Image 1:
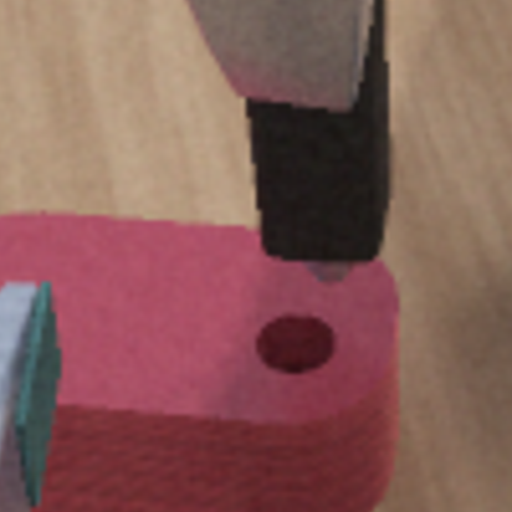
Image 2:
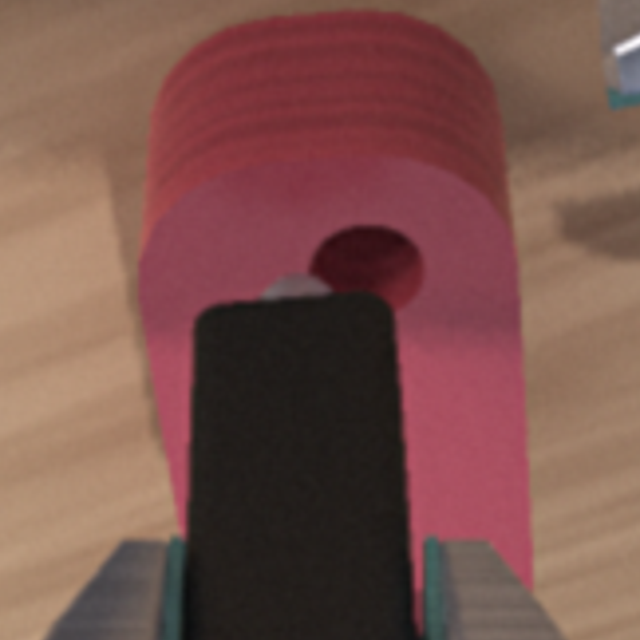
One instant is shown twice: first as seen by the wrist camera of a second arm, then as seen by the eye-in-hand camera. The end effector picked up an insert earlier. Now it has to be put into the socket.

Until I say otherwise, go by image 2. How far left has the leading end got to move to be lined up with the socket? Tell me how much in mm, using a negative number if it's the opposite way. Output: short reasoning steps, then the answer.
Leading end at [297, 295], socket at [367, 272]
Gap along the axis ≈ 7.0 mm
Pushed straight in, it lands at [297, 240]
Its miss has a component of 68.6 px left
Scale that way ≈ 13.11 px/mm
Offset = 68.6 / 13.11 = 5.2 mm
Answer: -5.2

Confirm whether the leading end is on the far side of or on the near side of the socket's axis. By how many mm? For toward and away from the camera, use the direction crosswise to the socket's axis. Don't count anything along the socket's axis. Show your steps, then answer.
Image 2: leading end at [297, 295], socket at [367, 272]
Image 1: leading end at [331, 269], socket at [296, 343]
Let g be the gap along the axis, d the offset away from image 2's camera, and s the offset to the right in image 2
s ≈ -5.2 mm
In image 2 it looks 1.5 mm out along the axis: 0.59 g + 0.81 d + 0.02 s = 1.5
In image 1 it looks 4.4 mm across the axis (right is positive): -0.96 d - 0.28 s = 4.4
Solving: g = 6.9 mm, d = -3.1 mm
Answer: Near side, 3.1 mm

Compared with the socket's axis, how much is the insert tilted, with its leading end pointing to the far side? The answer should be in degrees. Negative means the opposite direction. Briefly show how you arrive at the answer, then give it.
Leading end at [297, 295]
30 mm back along its center line: [302, 578]
If it were straight, that would be at [298, 574]
The difference has a component of 4.8 px to the far side
At about 11.28 px/mm, that's 4.8 / 11.28 = 0.4 mm
Its back end leans asin(0.4 / 30) = 1° that way, so its leading end points to the near side
Answer: -1
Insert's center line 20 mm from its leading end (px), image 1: [321, 130]
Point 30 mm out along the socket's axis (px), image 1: [281, 136]
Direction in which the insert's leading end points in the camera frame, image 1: [0.05, 0.71, 0.71]
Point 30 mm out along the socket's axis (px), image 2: [376, 535]
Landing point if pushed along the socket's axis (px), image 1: [333, 313]

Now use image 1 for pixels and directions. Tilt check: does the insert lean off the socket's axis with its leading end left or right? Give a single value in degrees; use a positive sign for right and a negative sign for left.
1
